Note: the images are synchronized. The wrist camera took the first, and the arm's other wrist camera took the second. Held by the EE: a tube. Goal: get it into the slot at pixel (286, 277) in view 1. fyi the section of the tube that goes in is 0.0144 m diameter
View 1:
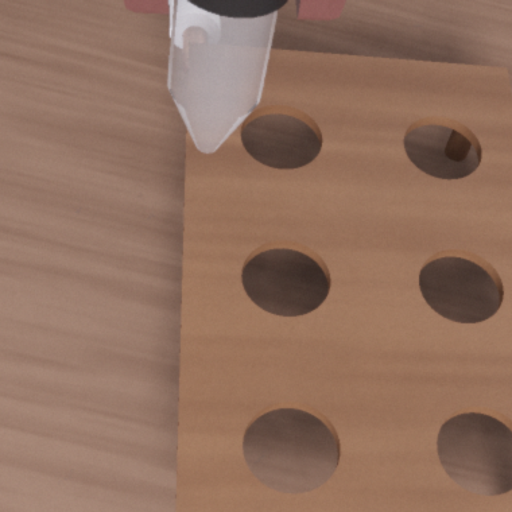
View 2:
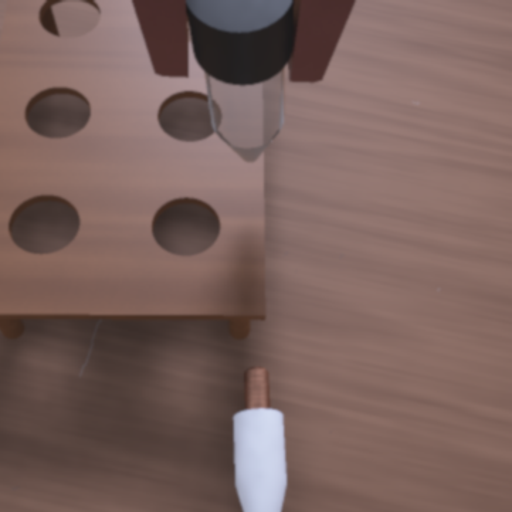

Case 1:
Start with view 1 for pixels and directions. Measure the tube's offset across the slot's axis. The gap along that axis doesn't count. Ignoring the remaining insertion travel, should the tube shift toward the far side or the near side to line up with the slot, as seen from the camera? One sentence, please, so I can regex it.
It should shift toward the near side.

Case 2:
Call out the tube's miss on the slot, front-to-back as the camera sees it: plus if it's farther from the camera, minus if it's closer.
+16.9 mm

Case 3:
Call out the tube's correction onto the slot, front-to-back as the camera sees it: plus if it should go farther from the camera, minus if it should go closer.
-16.9 mm

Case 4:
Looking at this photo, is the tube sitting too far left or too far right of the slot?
It's sitting too far left.

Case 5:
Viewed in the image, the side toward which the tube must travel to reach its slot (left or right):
Right

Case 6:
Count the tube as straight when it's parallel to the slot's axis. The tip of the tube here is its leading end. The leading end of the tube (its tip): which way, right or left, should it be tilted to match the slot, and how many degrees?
Right, 2.6°

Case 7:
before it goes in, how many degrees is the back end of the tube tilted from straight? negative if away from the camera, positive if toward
-3.7°

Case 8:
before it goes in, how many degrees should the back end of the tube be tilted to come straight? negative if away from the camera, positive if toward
+3.7°

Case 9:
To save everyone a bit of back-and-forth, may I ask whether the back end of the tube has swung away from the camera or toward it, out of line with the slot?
Away
